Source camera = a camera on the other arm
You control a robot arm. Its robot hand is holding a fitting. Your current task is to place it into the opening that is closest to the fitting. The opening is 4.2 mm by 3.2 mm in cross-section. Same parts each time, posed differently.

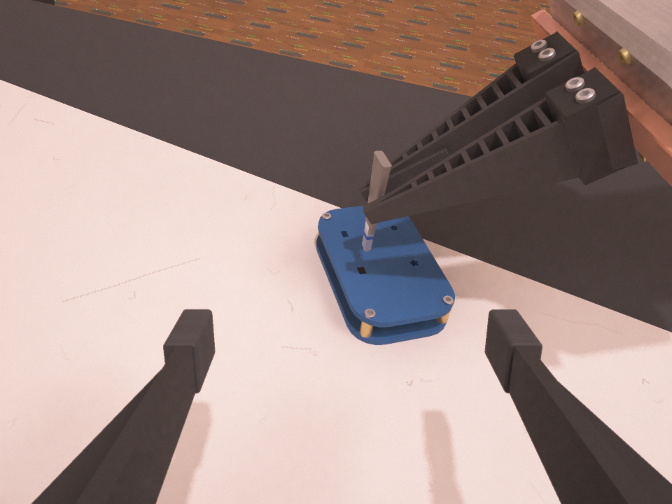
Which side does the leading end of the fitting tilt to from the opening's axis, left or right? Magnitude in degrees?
0.1 degrees right
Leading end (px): [365, 250]
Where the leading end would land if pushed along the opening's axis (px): [361, 270]

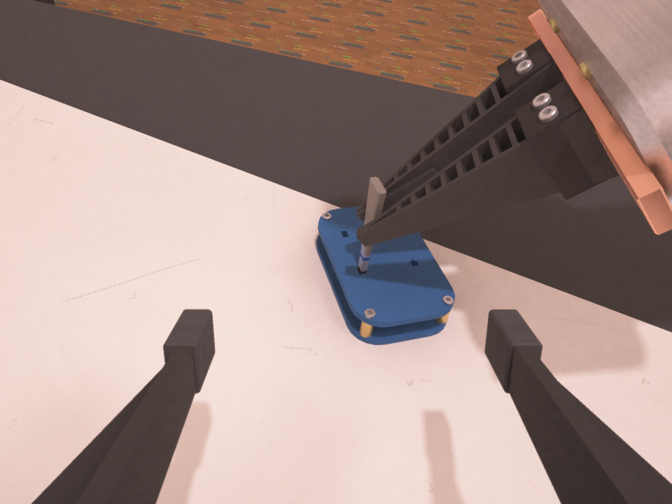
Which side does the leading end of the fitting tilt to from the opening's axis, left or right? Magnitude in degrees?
0.0 degrees
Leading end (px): [362, 270]
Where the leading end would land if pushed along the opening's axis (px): [362, 270]

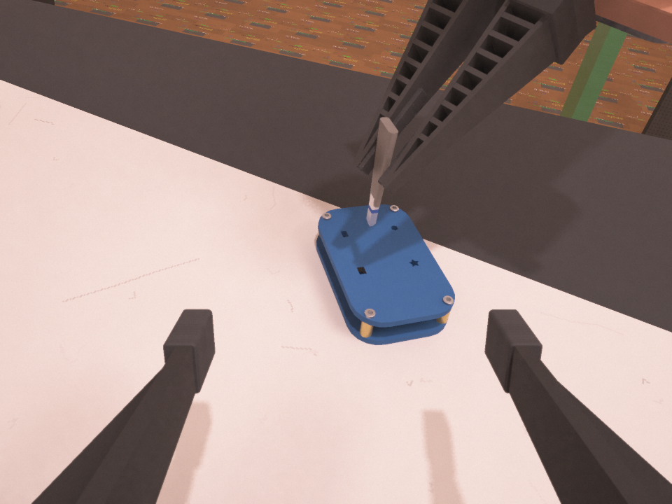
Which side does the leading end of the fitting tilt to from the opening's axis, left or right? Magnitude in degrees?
0.1 degrees right
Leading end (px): [370, 224]
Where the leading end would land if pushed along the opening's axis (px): [361, 270]

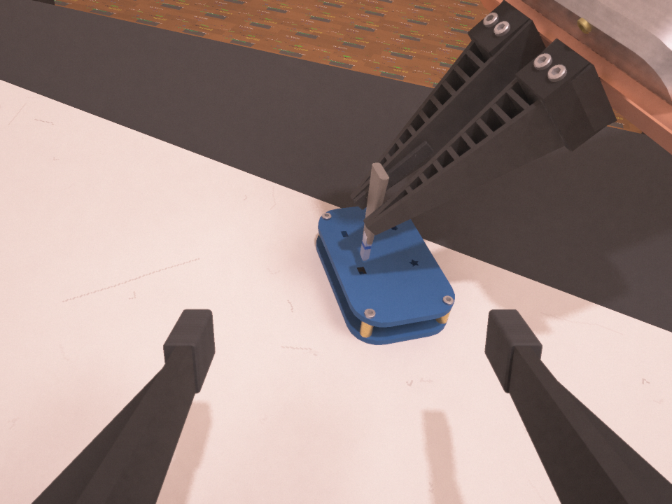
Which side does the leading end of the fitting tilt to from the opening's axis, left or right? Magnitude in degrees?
0.0 degrees
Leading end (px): [363, 259]
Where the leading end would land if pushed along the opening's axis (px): [361, 270]

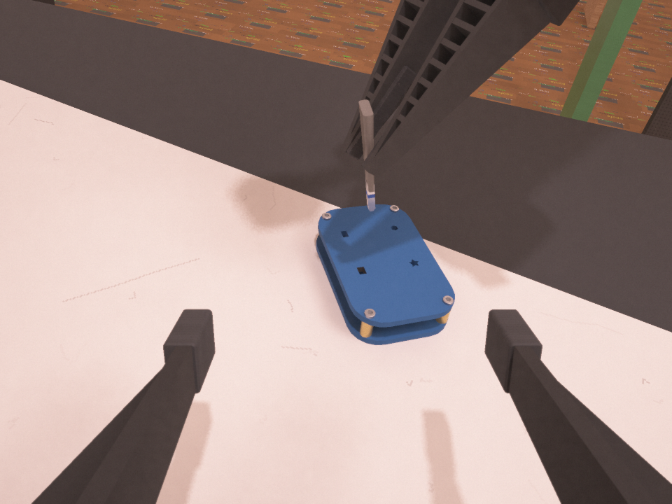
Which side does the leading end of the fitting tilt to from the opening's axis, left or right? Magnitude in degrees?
10.4 degrees right
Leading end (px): [371, 209]
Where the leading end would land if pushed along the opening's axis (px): [360, 268]

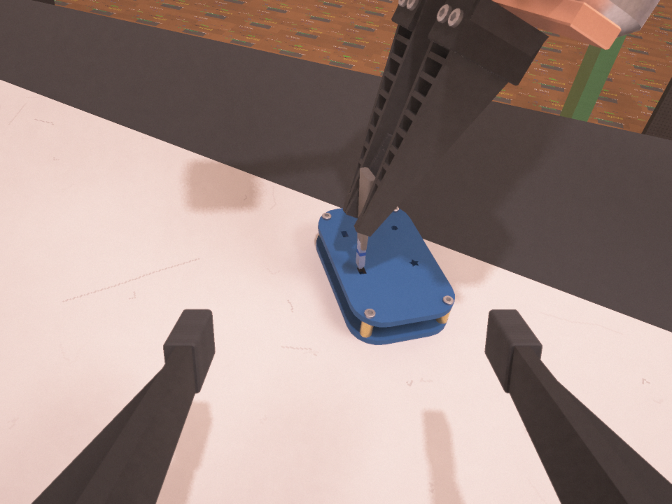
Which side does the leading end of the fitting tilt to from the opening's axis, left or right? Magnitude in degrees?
4.3 degrees right
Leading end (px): [359, 267]
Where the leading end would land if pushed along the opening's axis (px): [359, 270]

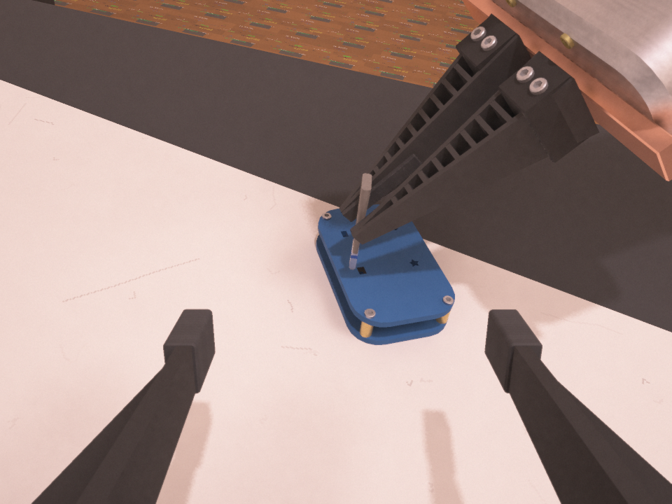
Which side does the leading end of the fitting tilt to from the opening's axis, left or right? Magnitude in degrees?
0.0 degrees
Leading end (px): [351, 268]
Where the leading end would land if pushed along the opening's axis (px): [351, 272]

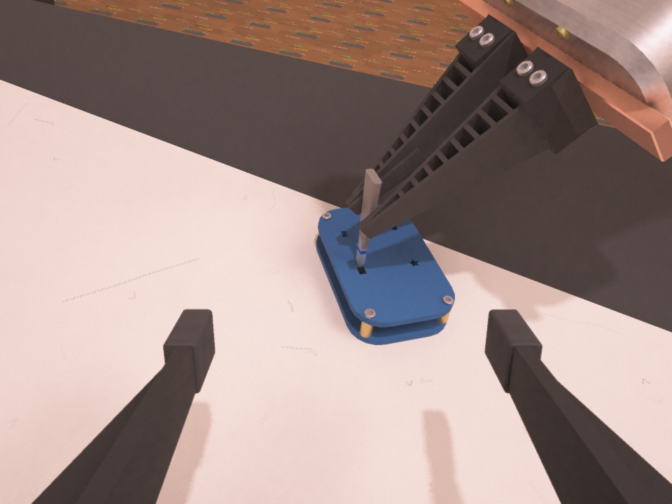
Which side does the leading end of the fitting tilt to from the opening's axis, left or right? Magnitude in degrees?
1.1 degrees right
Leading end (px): [359, 264]
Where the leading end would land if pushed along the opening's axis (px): [359, 264]
